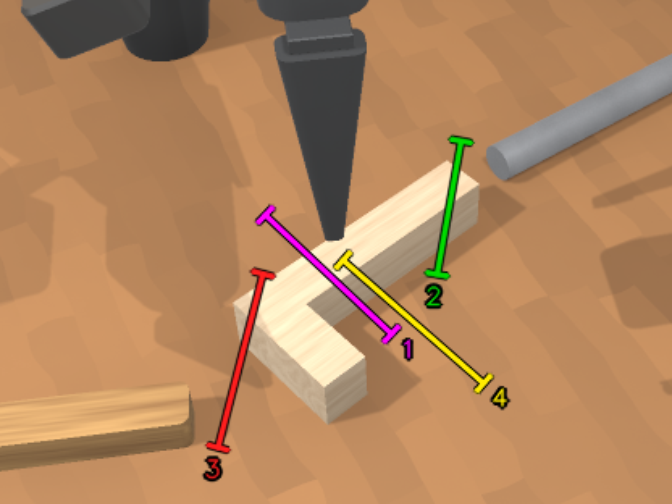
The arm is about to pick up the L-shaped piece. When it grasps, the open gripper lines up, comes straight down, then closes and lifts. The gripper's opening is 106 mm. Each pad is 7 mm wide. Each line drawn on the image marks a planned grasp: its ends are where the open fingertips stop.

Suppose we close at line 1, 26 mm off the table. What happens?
It's held firmly, and lifts cleanly.
